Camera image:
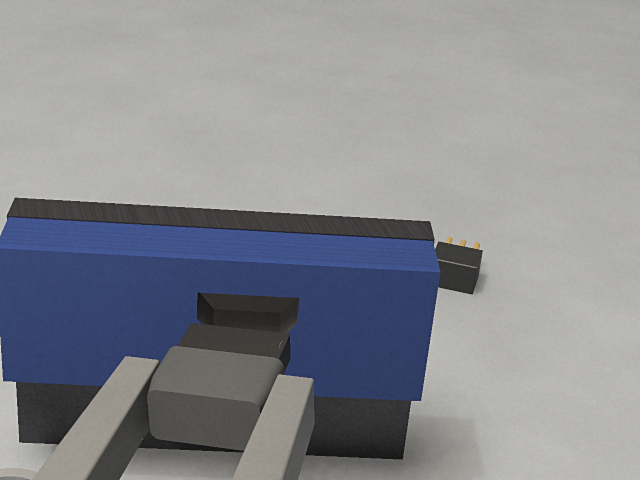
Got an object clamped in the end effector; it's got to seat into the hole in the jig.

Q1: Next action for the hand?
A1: Swing the object's tail end 14° right, pivoting on its leading end. Roll it 5° clockwise, as seen from its tail end. Move the object 1 mm right and 1 mm closer to the camera. Then slide it straight in.
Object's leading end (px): [241, 348]
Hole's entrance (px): [247, 316]
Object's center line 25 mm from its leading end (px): [209, 409]
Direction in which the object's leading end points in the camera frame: [0.22, -0.44, 0.87]
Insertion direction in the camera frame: [-0.03, -0.48, 0.88]
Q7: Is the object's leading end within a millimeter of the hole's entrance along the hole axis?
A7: No
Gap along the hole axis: 13 mm
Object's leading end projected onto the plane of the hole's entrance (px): [242, 318]
